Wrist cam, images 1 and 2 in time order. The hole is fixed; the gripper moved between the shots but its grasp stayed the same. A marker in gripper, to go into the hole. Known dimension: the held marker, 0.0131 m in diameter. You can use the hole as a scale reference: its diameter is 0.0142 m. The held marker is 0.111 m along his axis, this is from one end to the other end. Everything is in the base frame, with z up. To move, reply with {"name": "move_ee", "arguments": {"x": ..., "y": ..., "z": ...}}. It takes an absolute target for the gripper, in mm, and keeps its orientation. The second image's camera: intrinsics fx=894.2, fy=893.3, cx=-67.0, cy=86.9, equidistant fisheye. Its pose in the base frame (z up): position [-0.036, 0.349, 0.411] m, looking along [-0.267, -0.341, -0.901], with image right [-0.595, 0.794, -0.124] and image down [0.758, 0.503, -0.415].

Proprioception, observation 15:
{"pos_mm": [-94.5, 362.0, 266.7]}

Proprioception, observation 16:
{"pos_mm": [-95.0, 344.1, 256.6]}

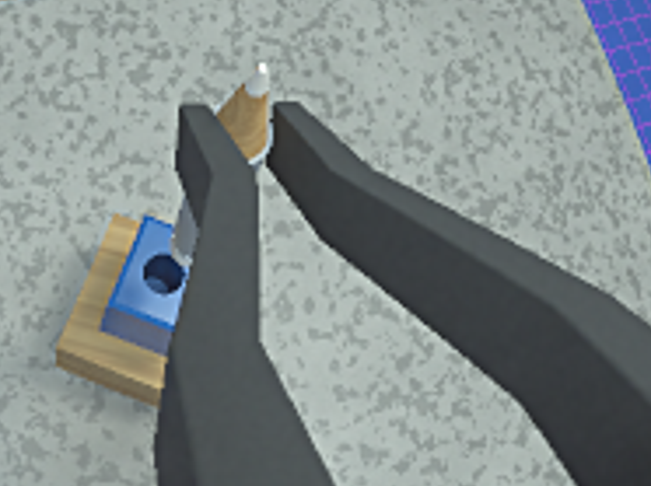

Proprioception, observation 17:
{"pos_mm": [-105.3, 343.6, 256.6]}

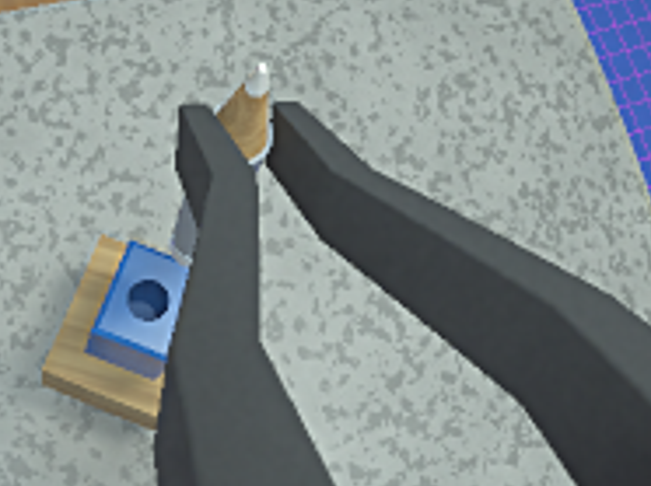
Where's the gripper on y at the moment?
343.6 mm
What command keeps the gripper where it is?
{"name": "move_ee", "arguments": {"x": -105.3, "y": 343.6, "z": 256.6}}
